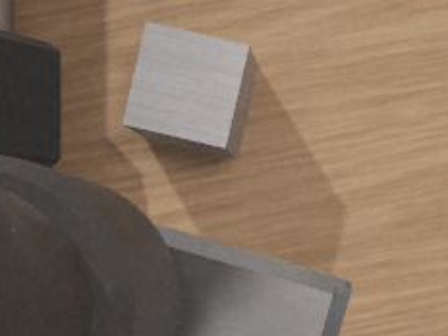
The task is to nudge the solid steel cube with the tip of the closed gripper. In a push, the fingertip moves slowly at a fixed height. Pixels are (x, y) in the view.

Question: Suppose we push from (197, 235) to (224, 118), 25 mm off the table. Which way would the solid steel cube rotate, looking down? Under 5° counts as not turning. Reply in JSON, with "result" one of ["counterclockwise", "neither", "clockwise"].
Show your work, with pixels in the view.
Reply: In the view, it goes mostly up.
The center of mass is at (194, 93). Projected to the push's height, it's at (189, 88).
The push's line passes right of the center of mass.
Pushing up, right of the center of mass, turns it counterclockwise.
Answer: {"result": "counterclockwise"}
